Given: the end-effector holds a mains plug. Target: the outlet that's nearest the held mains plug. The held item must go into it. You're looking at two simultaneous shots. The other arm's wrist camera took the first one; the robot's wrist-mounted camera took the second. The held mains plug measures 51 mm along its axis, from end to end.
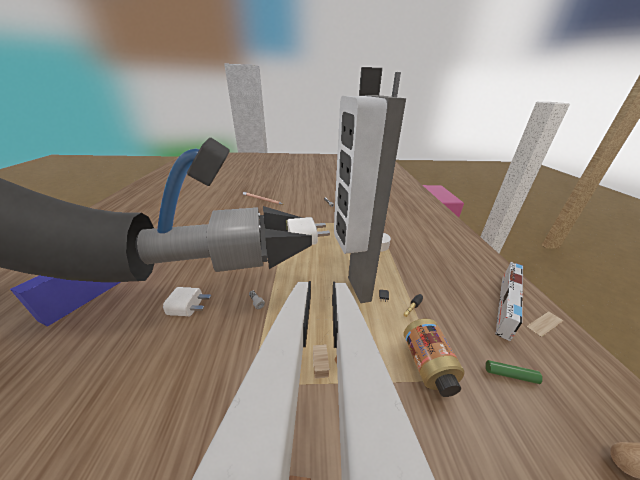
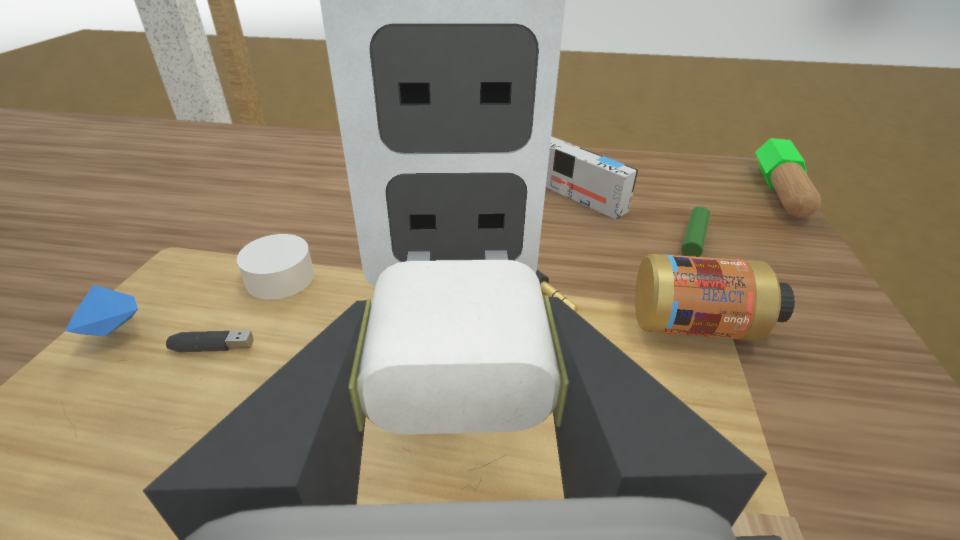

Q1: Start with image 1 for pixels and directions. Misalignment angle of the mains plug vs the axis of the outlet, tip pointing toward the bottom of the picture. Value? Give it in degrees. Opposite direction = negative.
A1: 0
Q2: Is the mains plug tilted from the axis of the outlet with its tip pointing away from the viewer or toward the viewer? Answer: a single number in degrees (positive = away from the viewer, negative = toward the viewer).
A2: 0
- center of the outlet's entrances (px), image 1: (340, 227)
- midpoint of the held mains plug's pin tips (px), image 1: (327, 228)
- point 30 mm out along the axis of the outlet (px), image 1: (319, 230)
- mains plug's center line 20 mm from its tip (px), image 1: (312, 230)
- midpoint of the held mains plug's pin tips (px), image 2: (457, 255)
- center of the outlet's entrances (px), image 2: (457, 222)
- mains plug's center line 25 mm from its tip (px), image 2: (458, 314)
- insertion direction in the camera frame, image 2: [-0.03, -0.60, 0.80]
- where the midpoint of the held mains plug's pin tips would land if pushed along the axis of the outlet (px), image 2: (457, 221)
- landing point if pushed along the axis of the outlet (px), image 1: (340, 227)
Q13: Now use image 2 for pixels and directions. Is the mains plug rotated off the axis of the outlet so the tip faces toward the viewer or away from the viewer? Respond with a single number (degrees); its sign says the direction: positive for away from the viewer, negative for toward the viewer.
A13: 0
